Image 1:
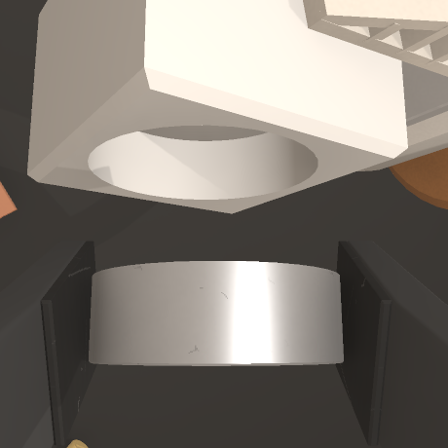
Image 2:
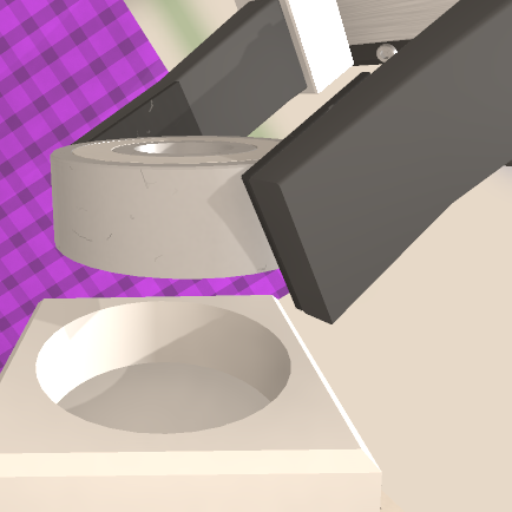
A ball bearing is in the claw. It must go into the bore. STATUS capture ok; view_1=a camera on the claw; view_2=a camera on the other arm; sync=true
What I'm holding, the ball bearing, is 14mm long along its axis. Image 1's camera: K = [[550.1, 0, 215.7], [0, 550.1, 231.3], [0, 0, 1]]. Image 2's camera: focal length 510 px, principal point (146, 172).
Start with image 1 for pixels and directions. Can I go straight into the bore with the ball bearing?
Not yet. Shift the ball bearing 2.3 mm left and 3.2 mm away from the camera. Then slide it straight in.
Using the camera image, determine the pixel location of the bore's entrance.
(203, 169)
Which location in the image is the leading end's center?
(216, 279)
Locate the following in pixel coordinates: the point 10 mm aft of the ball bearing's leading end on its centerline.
(216, 339)
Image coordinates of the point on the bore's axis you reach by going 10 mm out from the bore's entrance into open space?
(203, 223)
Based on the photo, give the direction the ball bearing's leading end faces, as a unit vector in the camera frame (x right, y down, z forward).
[0.00, -0.98, 0.21]
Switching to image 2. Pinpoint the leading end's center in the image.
(184, 232)
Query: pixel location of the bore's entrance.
(162, 351)
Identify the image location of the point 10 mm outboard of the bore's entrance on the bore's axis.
(161, 294)
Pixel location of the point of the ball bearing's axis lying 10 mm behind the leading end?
(184, 170)
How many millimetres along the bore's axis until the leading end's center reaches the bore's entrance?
20.5 mm
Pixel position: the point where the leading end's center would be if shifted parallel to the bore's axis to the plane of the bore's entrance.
(186, 351)
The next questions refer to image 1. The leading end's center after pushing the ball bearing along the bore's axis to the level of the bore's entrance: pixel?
(216, 164)
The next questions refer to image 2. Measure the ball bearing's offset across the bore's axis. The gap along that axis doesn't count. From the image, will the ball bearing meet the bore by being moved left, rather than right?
Yes
